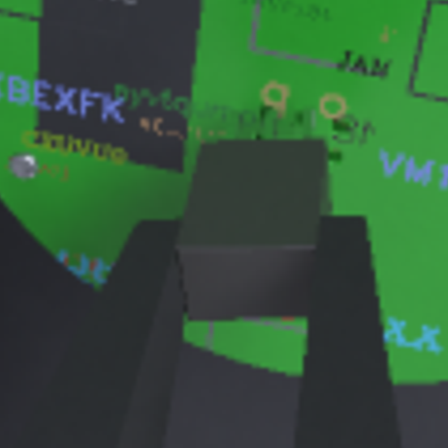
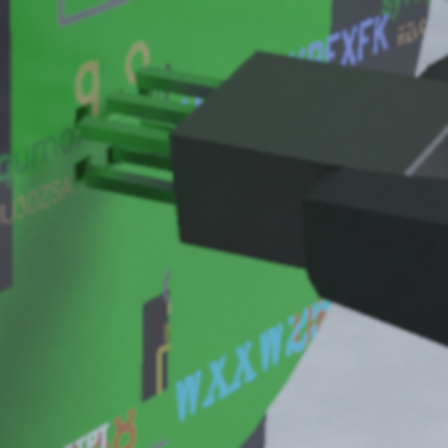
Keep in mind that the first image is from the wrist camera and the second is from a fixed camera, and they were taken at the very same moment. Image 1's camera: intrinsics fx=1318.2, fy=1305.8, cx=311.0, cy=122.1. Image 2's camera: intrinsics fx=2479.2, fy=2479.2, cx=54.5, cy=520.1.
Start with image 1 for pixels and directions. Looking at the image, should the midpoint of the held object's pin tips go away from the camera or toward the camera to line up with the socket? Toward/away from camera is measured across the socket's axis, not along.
Away

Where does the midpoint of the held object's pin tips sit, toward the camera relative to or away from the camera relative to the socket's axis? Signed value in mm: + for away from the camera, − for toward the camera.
-2

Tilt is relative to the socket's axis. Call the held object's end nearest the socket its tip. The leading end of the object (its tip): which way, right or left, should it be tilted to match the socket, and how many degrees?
Right, 4°

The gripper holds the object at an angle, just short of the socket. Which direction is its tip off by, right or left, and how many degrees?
Left, 4 degrees

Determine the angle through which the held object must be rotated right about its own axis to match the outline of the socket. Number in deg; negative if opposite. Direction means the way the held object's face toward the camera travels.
13

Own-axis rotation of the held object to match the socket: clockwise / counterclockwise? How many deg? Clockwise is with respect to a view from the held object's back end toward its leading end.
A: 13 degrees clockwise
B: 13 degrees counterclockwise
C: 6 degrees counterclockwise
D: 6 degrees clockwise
A
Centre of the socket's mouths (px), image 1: x=300, y=135
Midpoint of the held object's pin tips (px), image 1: x=274, y=128
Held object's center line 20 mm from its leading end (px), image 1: x=260, y=216
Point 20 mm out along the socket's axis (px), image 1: x=278, y=220
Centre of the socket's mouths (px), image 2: x=114, y=131
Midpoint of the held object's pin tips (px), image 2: x=114, y=125
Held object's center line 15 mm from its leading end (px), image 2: x=258, y=153
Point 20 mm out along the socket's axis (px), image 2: x=296, y=173
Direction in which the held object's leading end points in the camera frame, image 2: [-0.85, -0.24, 0.47]
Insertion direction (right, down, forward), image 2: [-0.80, -0.27, 0.53]
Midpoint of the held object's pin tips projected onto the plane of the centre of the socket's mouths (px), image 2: x=92, y=120
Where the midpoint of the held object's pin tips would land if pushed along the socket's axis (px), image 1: x=277, y=118

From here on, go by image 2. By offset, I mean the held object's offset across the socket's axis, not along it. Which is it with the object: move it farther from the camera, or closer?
Move it farther from the camera, 4 mm.

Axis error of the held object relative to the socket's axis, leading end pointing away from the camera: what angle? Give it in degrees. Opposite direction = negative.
-4
